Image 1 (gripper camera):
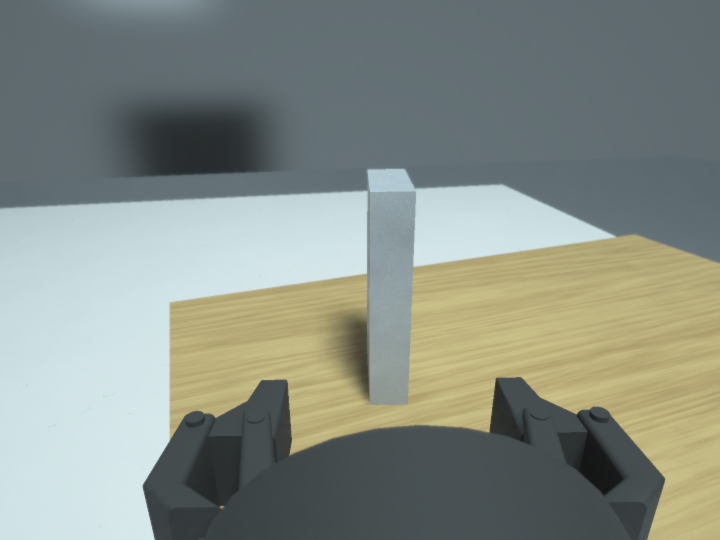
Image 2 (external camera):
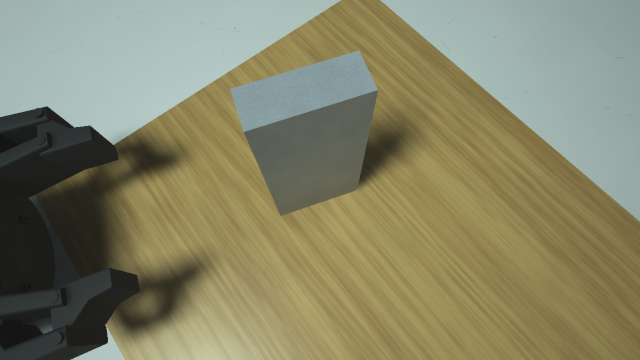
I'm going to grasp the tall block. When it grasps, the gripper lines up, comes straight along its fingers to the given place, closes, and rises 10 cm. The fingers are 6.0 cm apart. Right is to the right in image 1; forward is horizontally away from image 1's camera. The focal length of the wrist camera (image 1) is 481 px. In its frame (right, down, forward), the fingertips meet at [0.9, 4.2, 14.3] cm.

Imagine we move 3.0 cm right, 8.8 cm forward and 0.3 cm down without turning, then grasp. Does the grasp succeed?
No

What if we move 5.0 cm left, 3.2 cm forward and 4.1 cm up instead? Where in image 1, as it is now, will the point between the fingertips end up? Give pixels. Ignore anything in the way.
[233, 244]

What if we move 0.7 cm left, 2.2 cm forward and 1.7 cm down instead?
[366, 408]
